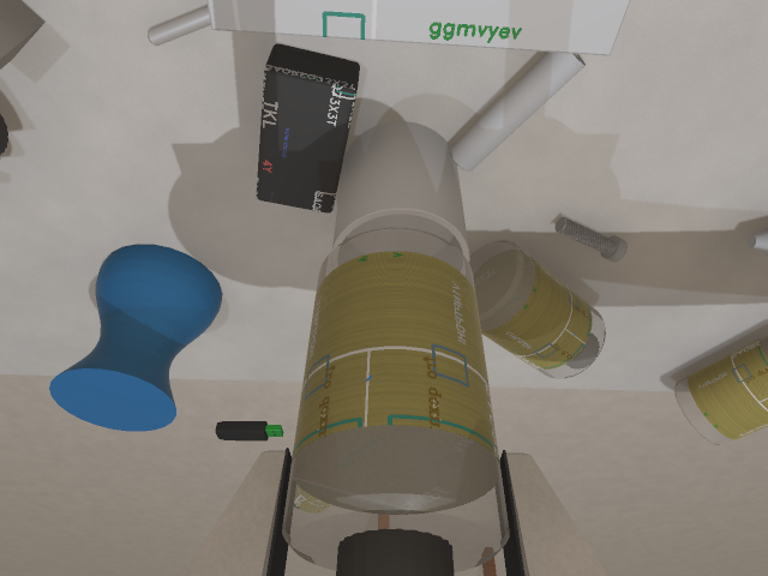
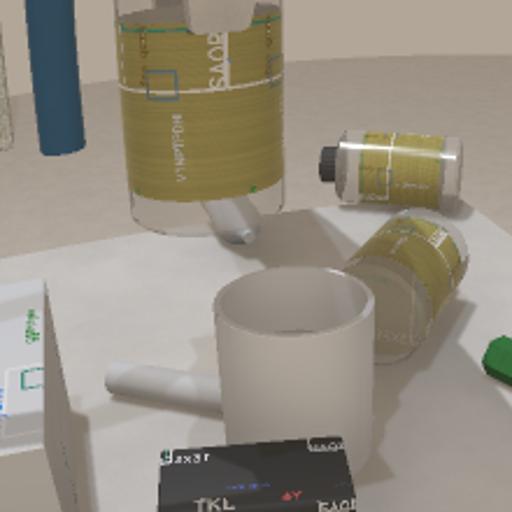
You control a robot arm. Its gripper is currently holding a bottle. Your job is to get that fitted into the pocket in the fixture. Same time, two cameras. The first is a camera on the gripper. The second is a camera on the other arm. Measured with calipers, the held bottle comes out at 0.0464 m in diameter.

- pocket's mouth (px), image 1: (400, 263)
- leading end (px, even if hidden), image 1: (395, 282)
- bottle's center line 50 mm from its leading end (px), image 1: (395, 434)
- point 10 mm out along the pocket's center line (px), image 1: (400, 282)
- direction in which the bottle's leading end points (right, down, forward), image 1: [0.02, -0.73, 0.69]
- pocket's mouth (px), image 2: (293, 298)
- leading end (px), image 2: (208, 210)
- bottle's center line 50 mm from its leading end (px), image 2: (199, 46)
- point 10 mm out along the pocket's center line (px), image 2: (293, 270)
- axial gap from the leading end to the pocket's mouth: 35.7 mm
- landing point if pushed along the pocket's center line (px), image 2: (216, 315)
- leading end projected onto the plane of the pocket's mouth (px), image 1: (395, 208)
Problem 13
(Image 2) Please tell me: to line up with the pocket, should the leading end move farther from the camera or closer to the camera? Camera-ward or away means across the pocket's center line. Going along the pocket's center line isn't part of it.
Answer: farther
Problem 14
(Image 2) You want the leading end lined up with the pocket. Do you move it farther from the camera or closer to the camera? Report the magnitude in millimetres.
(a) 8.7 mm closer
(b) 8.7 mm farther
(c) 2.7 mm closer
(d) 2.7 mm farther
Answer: b
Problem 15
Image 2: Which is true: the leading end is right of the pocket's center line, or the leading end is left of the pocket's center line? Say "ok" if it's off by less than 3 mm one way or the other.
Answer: left
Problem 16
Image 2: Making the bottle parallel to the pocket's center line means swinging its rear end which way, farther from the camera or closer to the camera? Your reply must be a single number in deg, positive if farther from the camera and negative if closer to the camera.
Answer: 0
